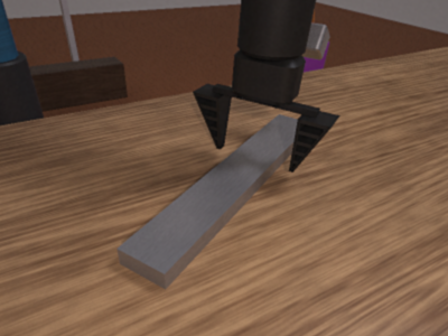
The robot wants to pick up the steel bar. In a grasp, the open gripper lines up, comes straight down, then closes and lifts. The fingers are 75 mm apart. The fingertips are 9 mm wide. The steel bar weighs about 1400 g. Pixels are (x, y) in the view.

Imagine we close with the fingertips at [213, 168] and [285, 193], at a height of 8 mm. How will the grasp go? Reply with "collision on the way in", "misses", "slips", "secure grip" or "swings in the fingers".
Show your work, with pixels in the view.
Way in: clear.
The fingers overlap it by 8 mm from their tips.
Width at the pads: 40 mm
Once gripped, the pads press on it head-on.
Weight: about 1400 g
Center of mass: [238, 176], 1 mm horizontally from the middle of where it's gripped
The pads can hold that.
Answer: secure grip
